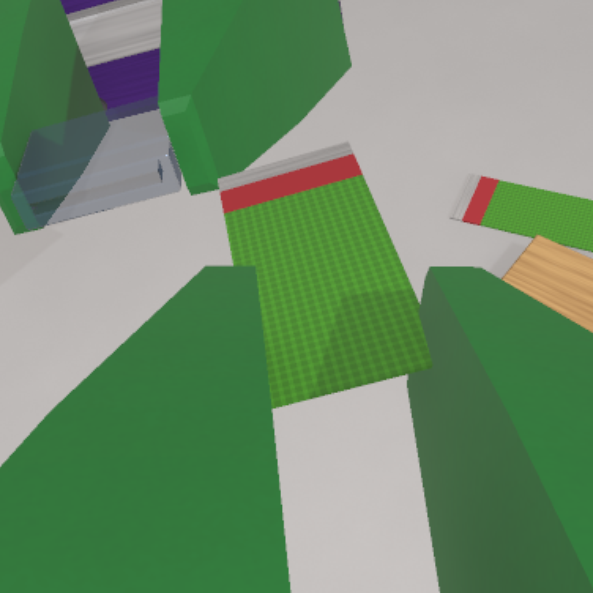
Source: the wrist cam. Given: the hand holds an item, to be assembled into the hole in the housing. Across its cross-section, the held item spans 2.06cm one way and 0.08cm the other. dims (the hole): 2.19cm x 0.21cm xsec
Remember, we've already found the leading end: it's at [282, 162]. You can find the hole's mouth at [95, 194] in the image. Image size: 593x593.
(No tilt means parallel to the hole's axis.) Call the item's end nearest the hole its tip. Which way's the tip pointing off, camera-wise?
Away from the camera.

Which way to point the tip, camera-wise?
Toward the camera.

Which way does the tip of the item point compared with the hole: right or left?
Left

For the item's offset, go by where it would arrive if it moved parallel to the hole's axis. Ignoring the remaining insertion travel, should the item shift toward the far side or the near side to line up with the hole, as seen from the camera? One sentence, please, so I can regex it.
It should shift toward the far side.

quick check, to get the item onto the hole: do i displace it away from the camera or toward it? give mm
away from the camera, 8.9 mm

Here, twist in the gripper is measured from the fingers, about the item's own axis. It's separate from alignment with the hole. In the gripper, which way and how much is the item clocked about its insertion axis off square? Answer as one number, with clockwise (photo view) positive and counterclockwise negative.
-16°

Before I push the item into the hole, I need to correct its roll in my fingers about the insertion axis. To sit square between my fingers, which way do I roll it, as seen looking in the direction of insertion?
Clockwise

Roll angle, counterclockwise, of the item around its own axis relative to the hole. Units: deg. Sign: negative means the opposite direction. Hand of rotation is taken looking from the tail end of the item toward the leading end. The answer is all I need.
-1
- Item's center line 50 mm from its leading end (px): [350, 381]
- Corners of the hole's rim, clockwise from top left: [29, 205], [157, 172], [161, 183], [34, 216]
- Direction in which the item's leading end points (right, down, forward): [-0.07, -0.60, 0.79]
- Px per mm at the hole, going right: 6.2
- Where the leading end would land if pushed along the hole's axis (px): [281, 153]
